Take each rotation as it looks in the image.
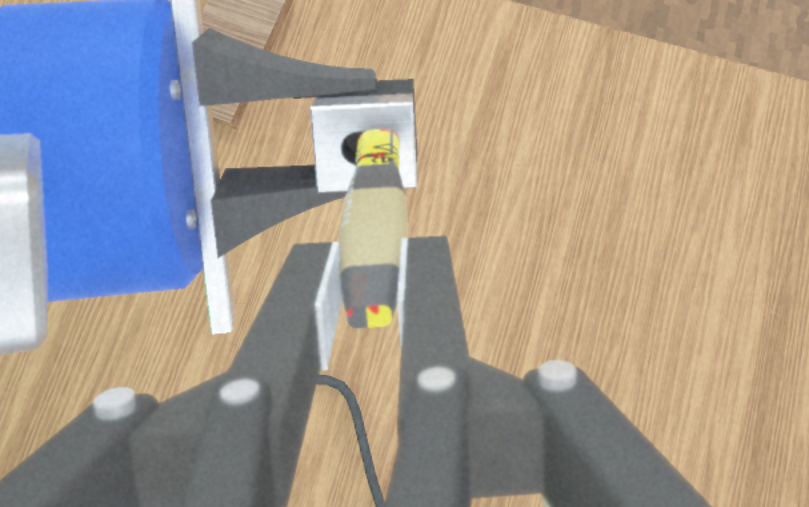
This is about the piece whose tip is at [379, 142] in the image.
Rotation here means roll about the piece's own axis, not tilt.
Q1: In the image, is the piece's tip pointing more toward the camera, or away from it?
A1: away
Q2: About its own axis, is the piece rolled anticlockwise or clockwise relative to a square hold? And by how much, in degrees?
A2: 0°
